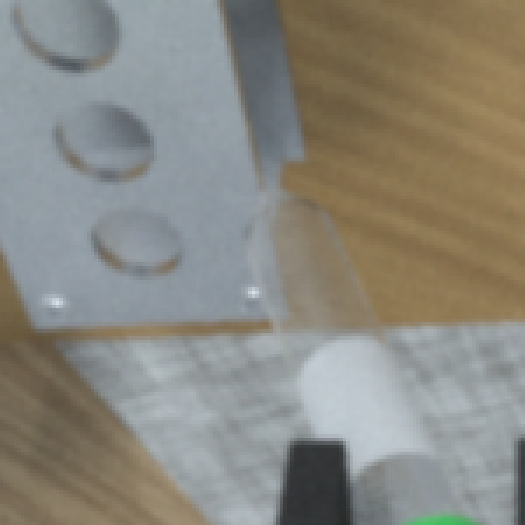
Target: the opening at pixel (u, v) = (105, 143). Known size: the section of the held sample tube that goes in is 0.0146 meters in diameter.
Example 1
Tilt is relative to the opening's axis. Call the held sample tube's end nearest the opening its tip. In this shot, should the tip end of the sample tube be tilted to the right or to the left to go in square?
It should be tilted to the right.

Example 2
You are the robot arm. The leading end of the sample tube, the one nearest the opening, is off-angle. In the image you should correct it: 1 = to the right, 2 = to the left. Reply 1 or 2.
1

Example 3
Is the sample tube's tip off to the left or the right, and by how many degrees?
The left, 15°

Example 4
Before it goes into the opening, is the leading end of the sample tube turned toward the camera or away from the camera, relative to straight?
away

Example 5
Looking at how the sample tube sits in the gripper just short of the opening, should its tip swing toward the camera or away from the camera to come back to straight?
Its tip should swing 13° toward the camera.

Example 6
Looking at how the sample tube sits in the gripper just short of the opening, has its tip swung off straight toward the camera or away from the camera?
Its tip has swung 13° away from the camera.

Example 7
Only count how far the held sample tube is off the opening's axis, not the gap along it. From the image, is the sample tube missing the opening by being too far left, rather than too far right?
No

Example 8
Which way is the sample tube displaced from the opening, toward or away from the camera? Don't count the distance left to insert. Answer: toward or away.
away

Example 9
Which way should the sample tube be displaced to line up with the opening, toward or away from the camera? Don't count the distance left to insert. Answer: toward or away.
toward
